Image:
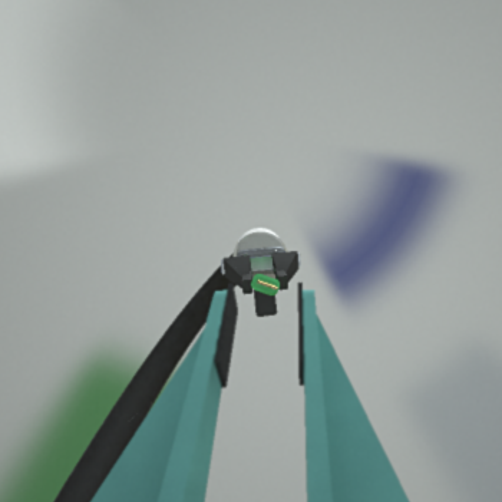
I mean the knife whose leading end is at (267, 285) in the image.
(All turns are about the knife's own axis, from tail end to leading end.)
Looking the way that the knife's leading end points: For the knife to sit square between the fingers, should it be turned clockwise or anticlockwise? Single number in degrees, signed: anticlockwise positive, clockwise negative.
-26
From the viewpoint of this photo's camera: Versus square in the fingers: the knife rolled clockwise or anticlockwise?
Clockwise
